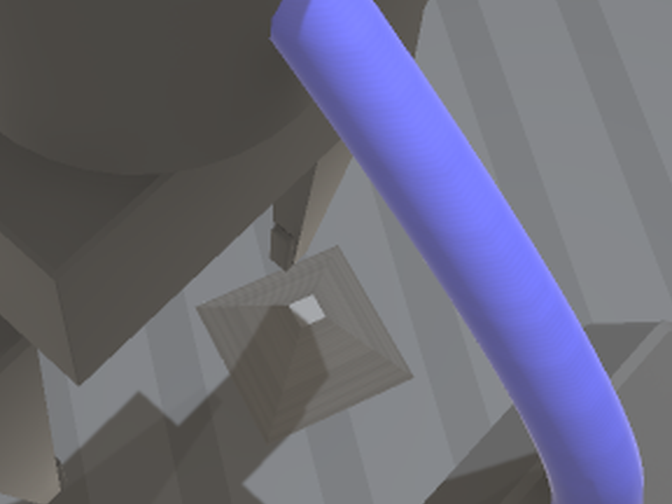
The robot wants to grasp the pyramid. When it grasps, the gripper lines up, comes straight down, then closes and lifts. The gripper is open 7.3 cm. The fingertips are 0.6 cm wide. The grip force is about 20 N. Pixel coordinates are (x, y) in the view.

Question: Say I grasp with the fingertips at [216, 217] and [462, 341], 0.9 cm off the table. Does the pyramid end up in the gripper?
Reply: No.
